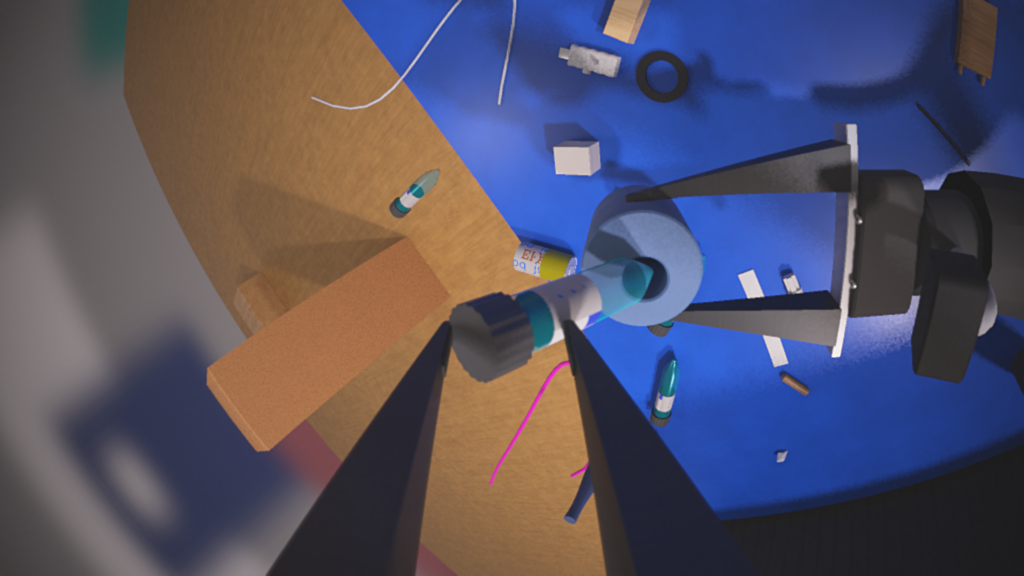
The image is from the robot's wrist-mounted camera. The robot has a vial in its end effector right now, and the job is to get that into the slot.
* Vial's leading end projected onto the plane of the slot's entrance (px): [648, 269]
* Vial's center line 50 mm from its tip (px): [579, 300]
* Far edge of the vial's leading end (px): [648, 276]
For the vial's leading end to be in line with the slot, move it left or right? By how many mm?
Left, 2.1 mm
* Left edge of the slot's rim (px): [622, 282]
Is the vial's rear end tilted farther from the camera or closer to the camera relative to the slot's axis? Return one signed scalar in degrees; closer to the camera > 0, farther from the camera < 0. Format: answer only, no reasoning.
12
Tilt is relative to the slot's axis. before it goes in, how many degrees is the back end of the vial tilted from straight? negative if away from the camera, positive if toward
+12°
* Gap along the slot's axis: 2.1 mm
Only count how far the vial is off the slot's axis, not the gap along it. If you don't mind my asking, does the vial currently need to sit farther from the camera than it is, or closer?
farther
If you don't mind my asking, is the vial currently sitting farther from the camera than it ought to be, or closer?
closer
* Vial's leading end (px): [648, 271]
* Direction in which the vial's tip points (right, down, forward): [0.76, -0.25, 0.60]
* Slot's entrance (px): [644, 279]
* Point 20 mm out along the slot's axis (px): [646, 297]
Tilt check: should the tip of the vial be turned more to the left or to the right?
left
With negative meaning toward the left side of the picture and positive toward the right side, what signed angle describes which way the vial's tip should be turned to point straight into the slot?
-33°
